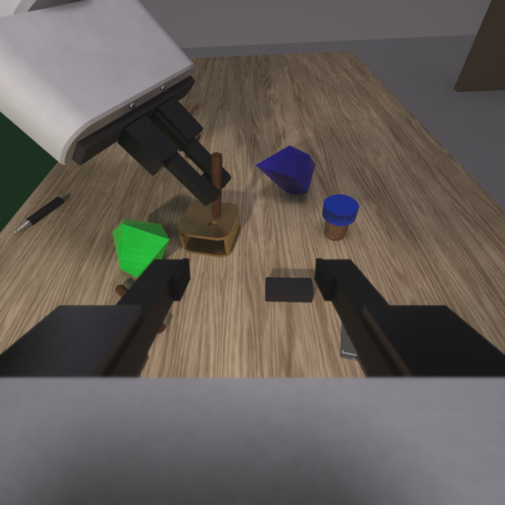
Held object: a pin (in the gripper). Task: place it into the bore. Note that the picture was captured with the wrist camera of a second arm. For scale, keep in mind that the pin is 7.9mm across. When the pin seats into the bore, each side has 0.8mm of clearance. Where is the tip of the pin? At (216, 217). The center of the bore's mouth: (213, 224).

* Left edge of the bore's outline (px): (208, 225)
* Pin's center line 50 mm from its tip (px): (216, 165)
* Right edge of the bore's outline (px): (218, 224)
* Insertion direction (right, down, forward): [0.03, 0.68, 0.73]
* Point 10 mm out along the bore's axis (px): (211, 216)
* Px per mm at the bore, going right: 1.2
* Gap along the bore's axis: 6.9 mm
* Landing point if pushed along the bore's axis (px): (217, 223)
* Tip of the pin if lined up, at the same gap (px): (212, 218)
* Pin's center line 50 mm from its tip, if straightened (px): (208, 165)
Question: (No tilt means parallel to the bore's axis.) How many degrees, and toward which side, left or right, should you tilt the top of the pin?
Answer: 7 degrees, left
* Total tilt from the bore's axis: 7°
